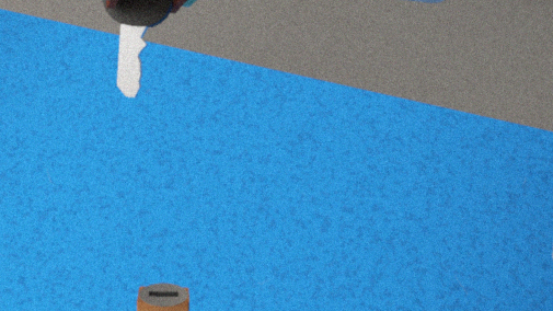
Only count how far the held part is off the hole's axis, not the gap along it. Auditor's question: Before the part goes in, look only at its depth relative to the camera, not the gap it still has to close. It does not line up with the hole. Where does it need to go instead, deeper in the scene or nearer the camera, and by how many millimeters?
Nearer the camera, 11.6 mm
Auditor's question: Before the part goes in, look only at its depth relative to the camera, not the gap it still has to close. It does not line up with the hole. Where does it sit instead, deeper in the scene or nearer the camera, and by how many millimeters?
Deeper in the scene, 11.6 mm
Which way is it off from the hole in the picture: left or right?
Left
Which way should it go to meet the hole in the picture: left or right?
Right
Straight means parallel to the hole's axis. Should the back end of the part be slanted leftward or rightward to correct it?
It should be slanted leftward.
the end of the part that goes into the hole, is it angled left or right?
left
